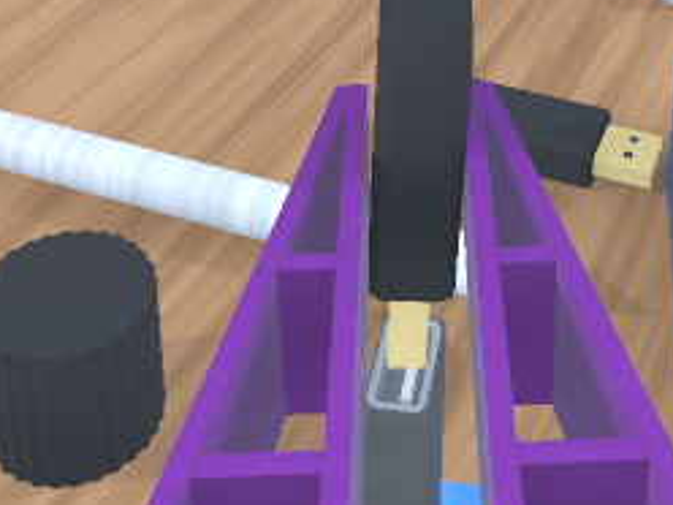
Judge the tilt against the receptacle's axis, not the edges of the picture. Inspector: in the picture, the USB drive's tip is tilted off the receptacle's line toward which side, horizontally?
Left
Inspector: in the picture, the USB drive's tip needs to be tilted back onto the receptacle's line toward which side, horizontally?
Right
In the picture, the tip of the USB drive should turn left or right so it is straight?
right
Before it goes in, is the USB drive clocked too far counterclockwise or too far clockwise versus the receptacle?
counterclockwise
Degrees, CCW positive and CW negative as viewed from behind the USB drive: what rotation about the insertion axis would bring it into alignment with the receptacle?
-10°
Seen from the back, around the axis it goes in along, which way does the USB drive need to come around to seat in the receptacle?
Clockwise
